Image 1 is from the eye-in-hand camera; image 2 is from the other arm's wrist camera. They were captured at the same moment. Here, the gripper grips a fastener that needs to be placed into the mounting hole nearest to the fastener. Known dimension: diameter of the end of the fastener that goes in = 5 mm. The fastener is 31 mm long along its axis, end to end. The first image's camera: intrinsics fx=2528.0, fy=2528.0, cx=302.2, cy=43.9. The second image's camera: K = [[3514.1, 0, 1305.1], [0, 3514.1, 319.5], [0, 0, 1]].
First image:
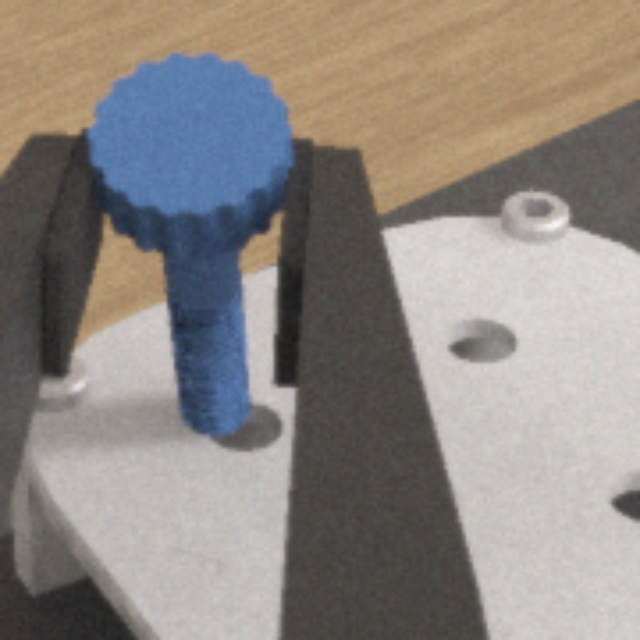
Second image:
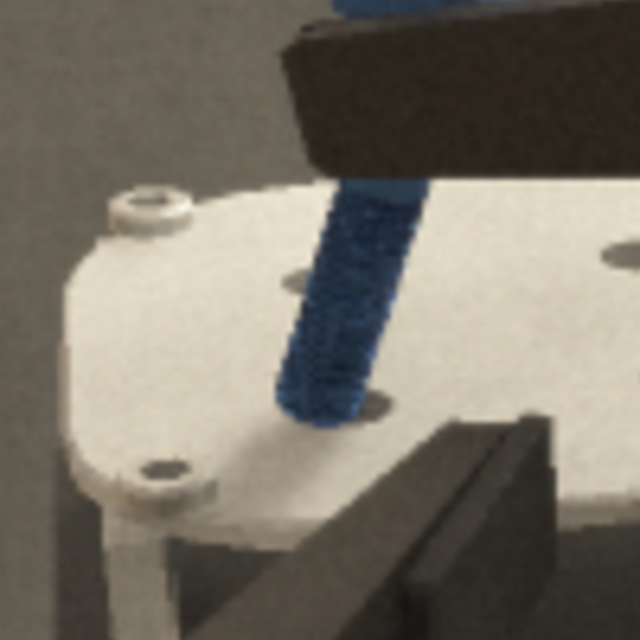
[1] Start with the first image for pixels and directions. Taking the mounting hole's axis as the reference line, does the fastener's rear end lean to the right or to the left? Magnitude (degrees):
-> left, 3°

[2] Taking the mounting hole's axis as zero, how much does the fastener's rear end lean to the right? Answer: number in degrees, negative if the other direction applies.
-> -3

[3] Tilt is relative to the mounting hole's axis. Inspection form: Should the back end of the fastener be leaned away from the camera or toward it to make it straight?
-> The back end should be leaned 21° away from the camera.

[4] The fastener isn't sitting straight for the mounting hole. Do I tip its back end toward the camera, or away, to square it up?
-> Away

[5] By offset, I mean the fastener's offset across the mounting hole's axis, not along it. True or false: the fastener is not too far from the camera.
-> False

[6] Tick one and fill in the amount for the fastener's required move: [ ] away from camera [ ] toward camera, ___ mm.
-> Toward camera, 0.9 mm

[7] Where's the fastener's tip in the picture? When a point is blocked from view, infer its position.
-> (215, 406)

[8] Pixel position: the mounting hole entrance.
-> (244, 426)

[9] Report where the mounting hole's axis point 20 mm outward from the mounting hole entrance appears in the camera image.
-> (246, 181)

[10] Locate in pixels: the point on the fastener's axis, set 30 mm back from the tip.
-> (190, 145)

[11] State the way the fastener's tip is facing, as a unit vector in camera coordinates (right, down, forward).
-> [0.02, 0.63, 0.78]

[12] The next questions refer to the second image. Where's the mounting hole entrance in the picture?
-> (347, 407)

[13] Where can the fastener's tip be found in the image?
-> (316, 404)

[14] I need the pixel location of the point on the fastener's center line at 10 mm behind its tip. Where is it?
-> (359, 262)

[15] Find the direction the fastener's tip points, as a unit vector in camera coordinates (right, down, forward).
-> [-0.38, 0.80, 0.47]

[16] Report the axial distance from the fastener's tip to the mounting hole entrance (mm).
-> 1.0 mm

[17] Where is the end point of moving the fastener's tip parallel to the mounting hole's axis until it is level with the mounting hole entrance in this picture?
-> (317, 419)

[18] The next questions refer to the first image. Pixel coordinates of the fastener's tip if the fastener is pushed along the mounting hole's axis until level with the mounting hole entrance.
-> (215, 418)
